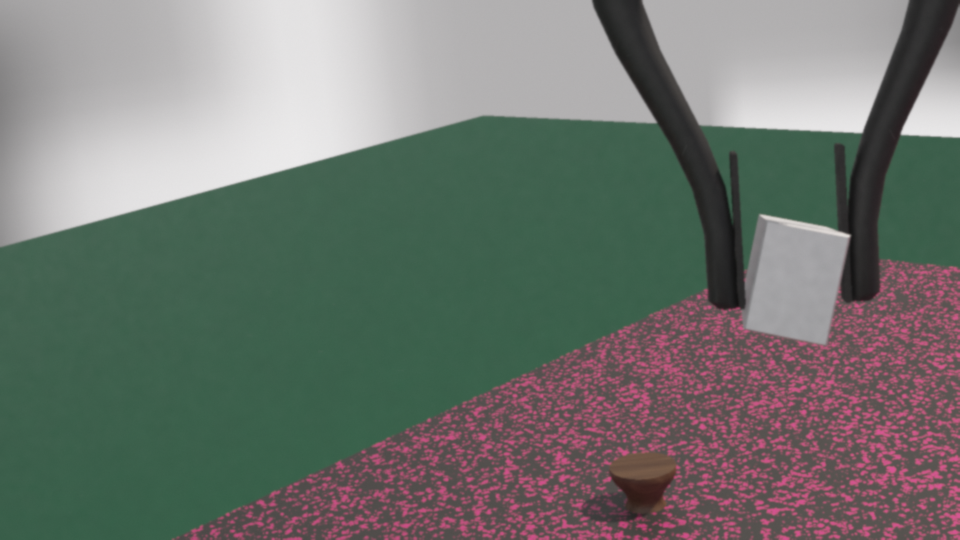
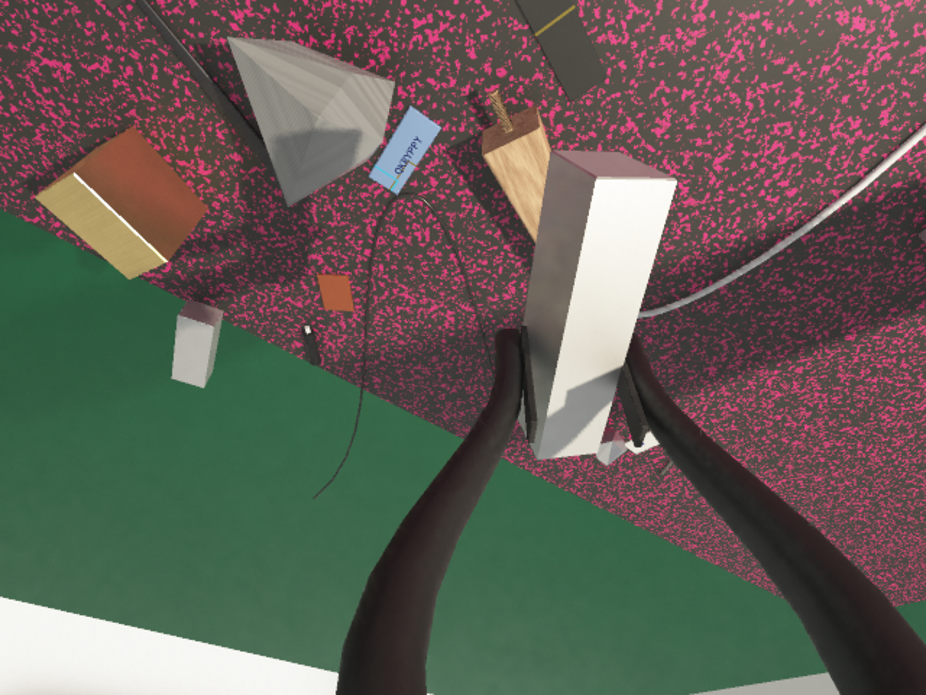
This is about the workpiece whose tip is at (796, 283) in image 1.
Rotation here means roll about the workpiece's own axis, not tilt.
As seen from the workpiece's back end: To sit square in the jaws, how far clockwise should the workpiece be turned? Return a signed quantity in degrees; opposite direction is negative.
15

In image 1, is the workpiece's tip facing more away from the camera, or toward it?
Toward

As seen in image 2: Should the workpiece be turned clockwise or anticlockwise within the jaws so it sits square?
Clockwise
